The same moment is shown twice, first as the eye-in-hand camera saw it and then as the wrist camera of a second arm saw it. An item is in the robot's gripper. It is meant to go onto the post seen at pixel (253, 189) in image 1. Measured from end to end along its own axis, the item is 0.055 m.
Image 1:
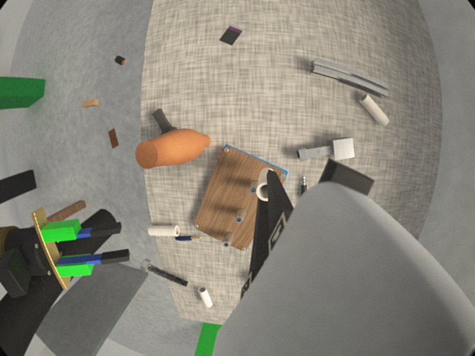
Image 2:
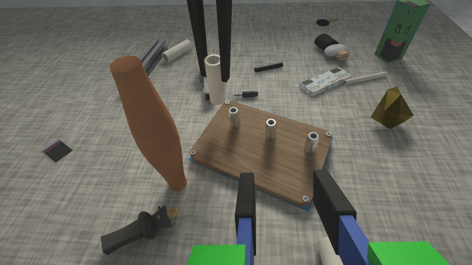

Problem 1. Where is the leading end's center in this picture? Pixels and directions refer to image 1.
[267, 175]
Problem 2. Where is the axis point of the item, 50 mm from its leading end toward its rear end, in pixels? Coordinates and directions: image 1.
[266, 189]
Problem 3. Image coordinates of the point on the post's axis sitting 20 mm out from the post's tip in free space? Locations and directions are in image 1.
[251, 194]
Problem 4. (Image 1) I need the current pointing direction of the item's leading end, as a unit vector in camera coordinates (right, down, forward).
[0.17, -0.28, 0.94]
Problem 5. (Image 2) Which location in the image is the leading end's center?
[217, 99]
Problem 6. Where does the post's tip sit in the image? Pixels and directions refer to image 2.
[233, 110]
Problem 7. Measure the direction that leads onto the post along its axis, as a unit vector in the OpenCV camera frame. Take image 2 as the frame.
[0.09, 0.59, 0.80]
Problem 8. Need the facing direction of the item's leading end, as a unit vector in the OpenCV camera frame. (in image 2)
[0.02, 0.60, 0.80]
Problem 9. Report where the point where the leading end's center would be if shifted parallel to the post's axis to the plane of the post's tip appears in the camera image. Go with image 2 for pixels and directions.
[217, 99]
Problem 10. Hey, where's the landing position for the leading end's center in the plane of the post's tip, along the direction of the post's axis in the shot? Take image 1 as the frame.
[267, 174]
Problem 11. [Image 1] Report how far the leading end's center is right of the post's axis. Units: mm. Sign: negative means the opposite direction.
+16.2
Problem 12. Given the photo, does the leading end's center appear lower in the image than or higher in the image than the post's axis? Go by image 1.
Higher
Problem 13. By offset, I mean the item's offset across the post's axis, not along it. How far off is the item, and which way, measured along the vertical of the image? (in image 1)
19.0 mm toward the top
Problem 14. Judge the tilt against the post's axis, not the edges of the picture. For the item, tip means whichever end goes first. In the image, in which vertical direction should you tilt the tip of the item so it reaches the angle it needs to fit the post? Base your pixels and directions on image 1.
Down
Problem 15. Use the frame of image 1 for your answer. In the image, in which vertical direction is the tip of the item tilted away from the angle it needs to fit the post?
Up
